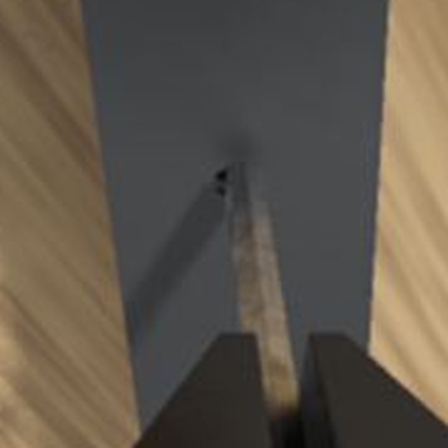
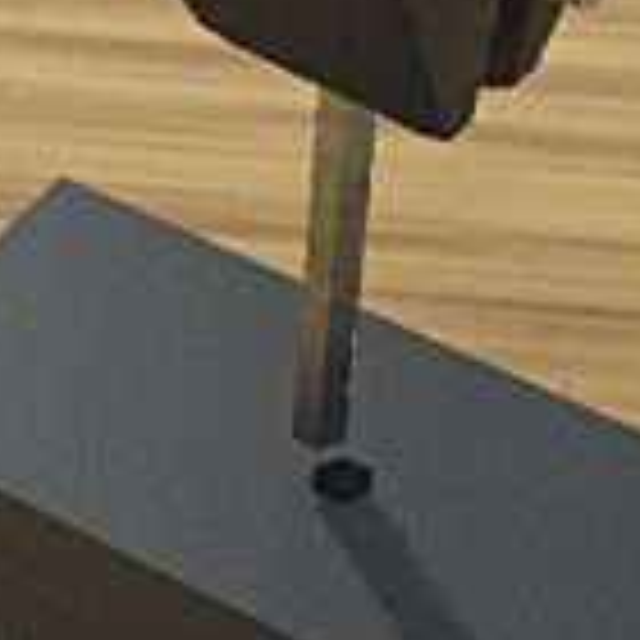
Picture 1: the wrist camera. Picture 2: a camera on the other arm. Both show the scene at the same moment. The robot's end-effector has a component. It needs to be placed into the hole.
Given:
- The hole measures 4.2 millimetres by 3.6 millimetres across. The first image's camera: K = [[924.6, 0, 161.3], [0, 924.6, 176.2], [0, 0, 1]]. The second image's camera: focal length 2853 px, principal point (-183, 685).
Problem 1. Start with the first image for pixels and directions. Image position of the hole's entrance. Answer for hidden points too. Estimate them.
(234, 181)
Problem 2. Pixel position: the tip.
(243, 175)
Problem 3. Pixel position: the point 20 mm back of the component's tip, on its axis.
(262, 323)
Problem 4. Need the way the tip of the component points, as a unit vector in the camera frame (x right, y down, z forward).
[0.00, -0.55, 0.83]
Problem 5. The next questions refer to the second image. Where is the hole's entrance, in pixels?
(342, 480)
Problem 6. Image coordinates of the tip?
(319, 432)
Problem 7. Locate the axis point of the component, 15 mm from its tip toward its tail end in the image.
(336, 242)
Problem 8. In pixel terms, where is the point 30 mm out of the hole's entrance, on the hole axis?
(380, 79)
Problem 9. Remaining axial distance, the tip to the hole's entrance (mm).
2.2 mm
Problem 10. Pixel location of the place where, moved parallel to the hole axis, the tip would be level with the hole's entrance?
(317, 458)
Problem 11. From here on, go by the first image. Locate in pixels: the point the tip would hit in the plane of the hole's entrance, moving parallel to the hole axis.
(241, 161)
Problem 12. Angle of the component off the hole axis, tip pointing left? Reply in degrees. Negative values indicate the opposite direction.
0
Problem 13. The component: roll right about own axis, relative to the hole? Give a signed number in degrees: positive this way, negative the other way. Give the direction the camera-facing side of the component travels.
5
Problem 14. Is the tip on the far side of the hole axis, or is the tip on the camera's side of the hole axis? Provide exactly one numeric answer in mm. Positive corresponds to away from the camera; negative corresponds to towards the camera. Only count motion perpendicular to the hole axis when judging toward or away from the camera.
-2.1
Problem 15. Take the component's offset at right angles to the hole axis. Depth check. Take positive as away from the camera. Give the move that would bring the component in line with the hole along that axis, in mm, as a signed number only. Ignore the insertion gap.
+2.1
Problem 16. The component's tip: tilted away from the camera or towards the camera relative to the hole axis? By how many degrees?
0°
